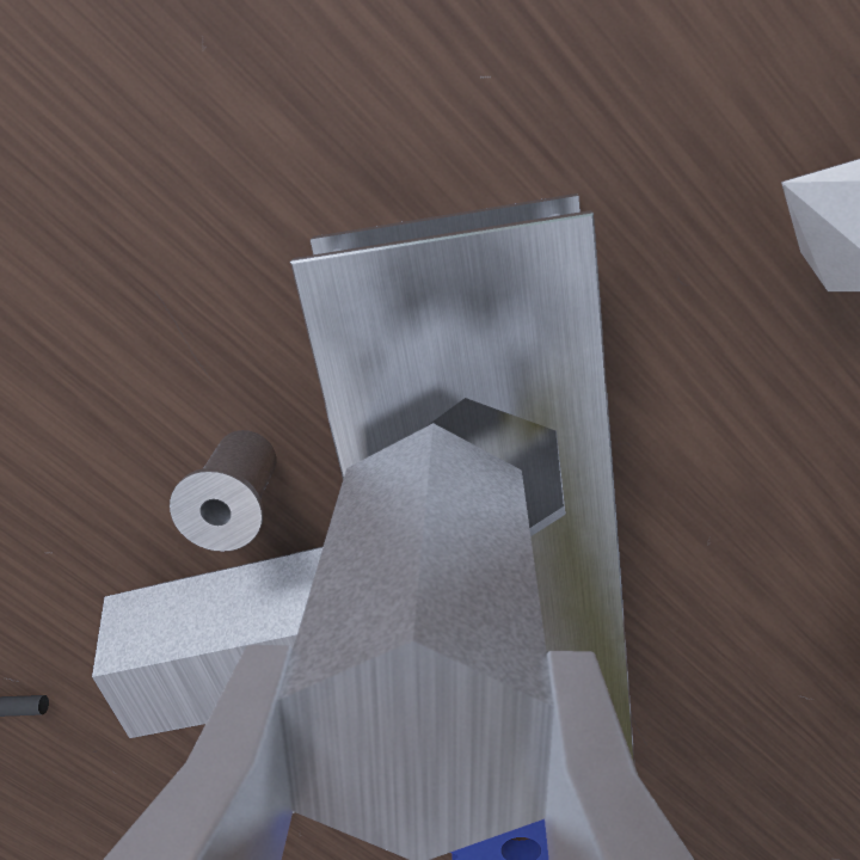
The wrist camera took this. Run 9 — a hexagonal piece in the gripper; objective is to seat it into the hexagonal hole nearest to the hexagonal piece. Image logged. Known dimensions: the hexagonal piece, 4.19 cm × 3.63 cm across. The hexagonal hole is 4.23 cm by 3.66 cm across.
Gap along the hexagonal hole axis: 10.1 mm
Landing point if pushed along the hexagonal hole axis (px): [435, 489]
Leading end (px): [434, 512]
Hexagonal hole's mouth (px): [478, 483]
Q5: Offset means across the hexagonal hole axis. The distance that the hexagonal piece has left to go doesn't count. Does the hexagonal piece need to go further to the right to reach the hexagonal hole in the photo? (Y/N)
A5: Y
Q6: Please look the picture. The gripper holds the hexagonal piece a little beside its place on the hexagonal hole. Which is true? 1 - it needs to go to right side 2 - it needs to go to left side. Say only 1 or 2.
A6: 1
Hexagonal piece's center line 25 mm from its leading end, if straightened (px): [428, 583]
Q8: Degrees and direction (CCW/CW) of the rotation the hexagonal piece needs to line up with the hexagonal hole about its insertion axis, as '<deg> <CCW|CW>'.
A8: 9 CCW
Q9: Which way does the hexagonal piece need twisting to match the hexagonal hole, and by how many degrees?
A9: Counterclockwise, 9°
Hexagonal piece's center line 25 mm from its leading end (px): [428, 583]
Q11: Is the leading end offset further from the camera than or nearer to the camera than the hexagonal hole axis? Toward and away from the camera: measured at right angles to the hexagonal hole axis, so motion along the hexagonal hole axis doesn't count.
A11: Further
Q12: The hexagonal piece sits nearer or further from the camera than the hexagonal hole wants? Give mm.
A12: Further, 1.6 mm.
